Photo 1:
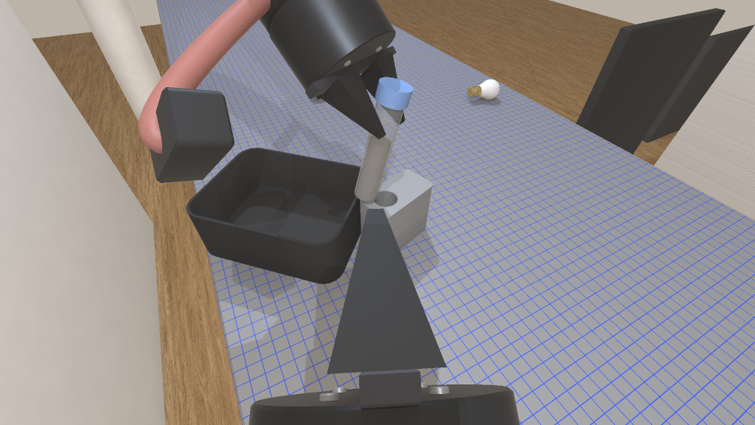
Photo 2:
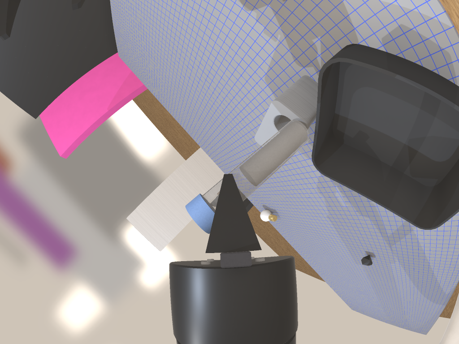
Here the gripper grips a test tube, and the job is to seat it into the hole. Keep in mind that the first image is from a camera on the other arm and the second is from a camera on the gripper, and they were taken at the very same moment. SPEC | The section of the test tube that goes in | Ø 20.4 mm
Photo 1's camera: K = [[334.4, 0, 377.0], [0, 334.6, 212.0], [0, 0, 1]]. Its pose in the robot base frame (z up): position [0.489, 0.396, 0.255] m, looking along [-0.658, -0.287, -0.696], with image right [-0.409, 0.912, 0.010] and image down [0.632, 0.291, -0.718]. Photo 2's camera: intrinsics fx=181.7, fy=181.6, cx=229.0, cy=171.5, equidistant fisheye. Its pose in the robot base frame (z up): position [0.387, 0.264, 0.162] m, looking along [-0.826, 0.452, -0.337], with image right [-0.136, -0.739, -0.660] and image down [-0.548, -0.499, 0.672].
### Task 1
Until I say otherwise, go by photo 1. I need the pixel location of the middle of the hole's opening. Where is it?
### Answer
(385, 198)
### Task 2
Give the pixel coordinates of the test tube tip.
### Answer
(365, 195)
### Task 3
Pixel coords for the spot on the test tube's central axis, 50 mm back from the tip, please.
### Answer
(379, 145)
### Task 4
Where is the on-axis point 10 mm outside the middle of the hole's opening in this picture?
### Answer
(385, 189)
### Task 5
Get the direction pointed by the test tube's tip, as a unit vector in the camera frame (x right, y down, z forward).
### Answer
[-0.23, 0.74, 0.64]
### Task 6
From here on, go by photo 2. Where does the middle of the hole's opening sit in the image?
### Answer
(284, 126)
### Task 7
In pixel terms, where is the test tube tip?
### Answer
(300, 130)
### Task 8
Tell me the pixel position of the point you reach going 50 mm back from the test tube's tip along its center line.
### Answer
(252, 172)
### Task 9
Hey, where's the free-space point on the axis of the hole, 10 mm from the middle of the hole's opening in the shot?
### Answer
(277, 133)
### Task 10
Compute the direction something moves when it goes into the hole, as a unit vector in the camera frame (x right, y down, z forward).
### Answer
[0.66, -0.67, 0.34]
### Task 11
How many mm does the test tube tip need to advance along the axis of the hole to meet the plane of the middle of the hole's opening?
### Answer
3.4 mm
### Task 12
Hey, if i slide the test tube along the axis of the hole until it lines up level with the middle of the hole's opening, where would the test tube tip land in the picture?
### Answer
(302, 127)
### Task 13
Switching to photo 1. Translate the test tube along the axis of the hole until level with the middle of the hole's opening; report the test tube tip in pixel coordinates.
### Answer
(365, 198)
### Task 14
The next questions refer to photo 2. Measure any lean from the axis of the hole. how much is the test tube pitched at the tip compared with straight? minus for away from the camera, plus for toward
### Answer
+12°
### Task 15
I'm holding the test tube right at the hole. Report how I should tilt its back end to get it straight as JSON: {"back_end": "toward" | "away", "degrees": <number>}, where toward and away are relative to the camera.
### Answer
{"back_end": "toward", "degrees": 12}
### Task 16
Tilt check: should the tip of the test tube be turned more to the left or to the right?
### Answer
left
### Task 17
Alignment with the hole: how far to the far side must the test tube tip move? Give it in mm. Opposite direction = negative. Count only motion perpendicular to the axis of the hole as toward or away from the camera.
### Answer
12.9
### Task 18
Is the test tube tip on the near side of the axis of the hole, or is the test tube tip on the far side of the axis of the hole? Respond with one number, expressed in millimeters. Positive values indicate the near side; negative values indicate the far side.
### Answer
12.9
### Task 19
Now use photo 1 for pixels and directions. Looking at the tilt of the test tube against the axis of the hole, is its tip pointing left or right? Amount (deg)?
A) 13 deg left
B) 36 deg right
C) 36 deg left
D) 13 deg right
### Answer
A
